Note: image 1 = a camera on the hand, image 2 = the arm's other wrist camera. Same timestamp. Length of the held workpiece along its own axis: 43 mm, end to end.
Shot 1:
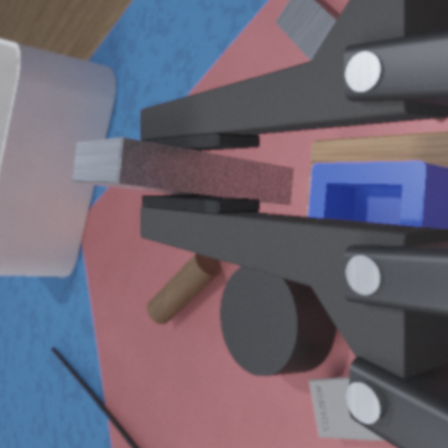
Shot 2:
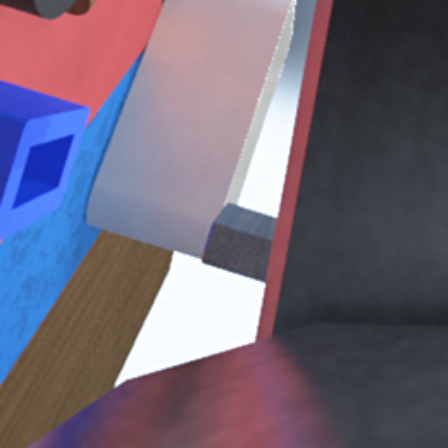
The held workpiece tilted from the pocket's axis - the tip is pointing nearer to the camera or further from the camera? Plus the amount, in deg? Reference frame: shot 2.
0 degrees

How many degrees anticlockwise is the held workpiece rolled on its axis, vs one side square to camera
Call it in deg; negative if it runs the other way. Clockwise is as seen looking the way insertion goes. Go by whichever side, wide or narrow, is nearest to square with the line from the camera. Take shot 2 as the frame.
16

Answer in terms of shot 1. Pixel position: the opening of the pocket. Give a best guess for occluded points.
x=360, y=206

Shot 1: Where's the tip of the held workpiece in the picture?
x=262, y=185

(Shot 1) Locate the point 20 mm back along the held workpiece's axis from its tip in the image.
x=192, y=175

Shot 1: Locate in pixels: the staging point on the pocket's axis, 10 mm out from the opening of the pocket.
x=334, y=203

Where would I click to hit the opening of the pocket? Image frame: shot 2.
x=45, y=168

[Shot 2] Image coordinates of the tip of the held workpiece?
x=214, y=230

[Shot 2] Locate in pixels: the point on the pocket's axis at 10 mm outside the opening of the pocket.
x=92, y=183

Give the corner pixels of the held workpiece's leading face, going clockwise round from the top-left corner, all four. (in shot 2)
x=227, y=201, x=216, y=237, x=199, y=263, x=212, y=222

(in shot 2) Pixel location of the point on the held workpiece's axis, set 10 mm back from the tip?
x=261, y=245

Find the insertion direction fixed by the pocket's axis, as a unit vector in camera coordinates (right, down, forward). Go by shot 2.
[-0.96, -0.30, 0.00]

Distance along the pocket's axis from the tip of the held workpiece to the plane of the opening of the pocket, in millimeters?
36.4 mm

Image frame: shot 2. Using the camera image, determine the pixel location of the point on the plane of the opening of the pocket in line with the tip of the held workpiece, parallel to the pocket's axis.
x=41, y=176

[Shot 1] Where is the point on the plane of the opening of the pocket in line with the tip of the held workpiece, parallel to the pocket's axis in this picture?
x=363, y=200
